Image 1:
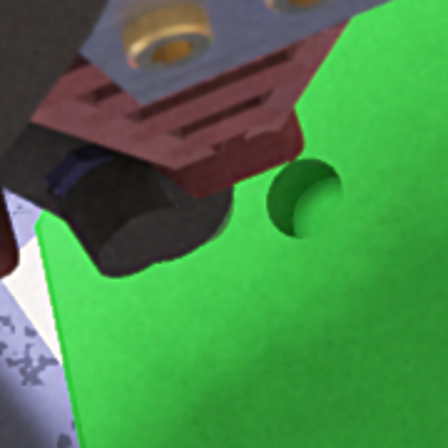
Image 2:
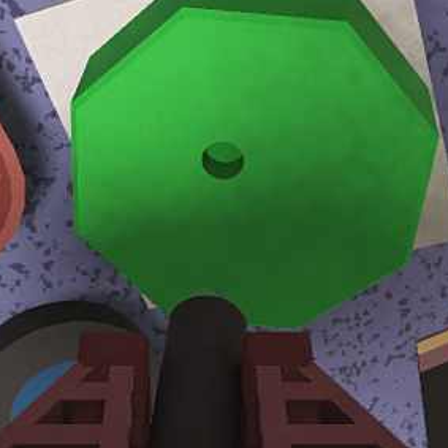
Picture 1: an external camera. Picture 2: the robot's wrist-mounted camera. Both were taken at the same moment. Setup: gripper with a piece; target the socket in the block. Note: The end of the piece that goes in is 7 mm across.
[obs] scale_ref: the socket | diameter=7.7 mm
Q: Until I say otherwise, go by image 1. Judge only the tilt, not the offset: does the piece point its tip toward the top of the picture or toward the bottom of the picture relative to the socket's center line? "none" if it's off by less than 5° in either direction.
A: none

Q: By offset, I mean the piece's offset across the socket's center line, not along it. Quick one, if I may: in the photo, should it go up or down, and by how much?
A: Up, 10 mm
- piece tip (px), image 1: [197, 207]
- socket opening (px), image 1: [304, 197]
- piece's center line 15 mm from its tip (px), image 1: [112, 154]
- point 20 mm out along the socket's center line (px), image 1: [212, 134]
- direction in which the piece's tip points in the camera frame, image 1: [0.37, 0.24, 0.90]
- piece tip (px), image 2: [210, 303]
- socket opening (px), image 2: [222, 160]
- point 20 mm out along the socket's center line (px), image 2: [214, 220]
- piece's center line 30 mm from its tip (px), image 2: [194, 433]
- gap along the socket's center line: 29 mm
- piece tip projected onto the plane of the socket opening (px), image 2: [222, 208]
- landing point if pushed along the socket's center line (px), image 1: [335, 294]
